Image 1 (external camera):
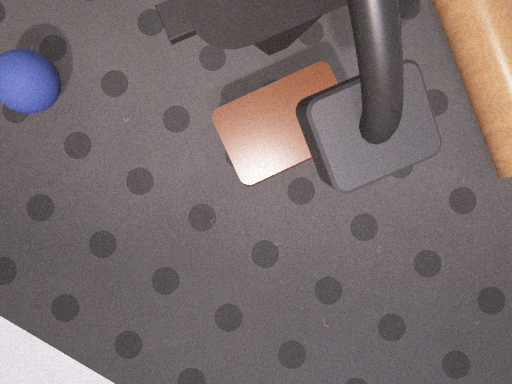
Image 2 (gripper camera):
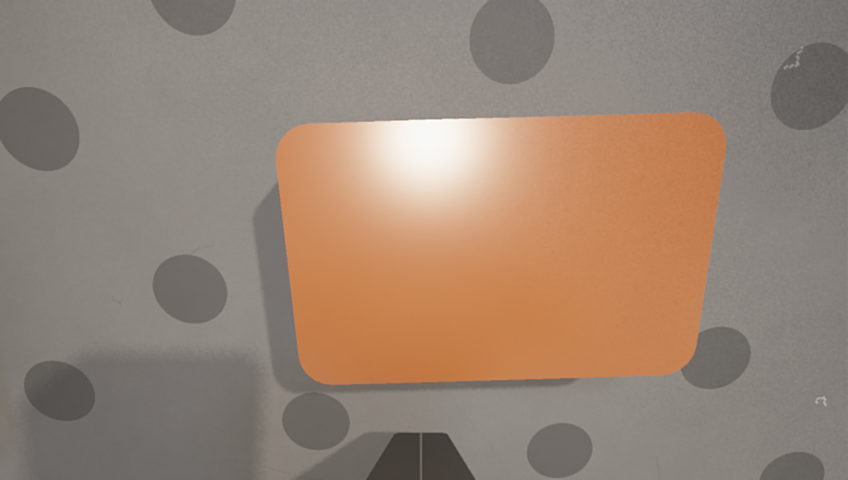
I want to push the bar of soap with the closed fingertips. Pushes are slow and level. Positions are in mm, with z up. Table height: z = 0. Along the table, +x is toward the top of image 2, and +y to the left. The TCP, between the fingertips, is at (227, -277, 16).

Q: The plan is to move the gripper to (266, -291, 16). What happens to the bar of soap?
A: It slides along with almost no turn.
